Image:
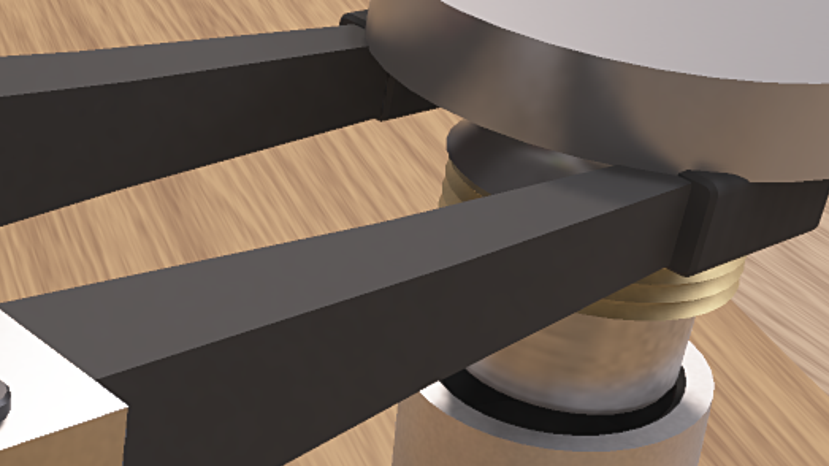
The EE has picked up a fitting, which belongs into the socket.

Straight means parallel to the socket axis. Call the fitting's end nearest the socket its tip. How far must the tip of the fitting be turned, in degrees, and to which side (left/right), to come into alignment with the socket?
4 degrees, right
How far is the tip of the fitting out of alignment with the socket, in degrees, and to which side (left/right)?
4 degrees, left
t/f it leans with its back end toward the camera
false
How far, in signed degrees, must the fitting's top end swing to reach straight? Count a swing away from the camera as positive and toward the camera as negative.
-3°
